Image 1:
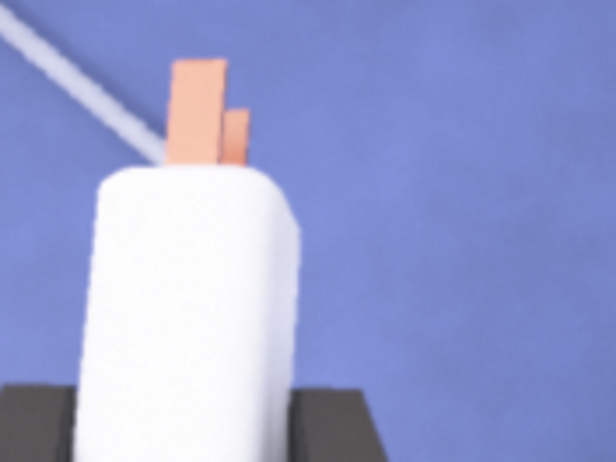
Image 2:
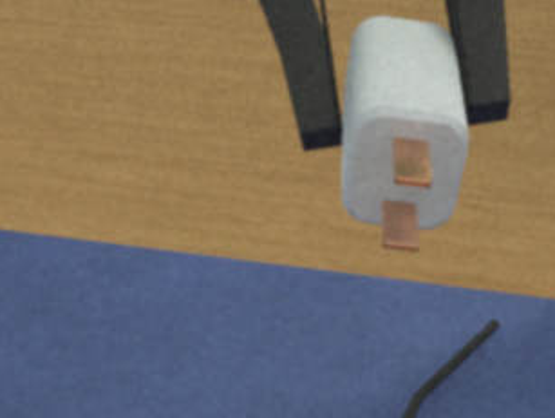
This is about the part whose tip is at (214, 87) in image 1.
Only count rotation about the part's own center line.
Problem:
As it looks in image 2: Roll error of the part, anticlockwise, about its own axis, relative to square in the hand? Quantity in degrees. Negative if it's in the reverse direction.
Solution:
-16
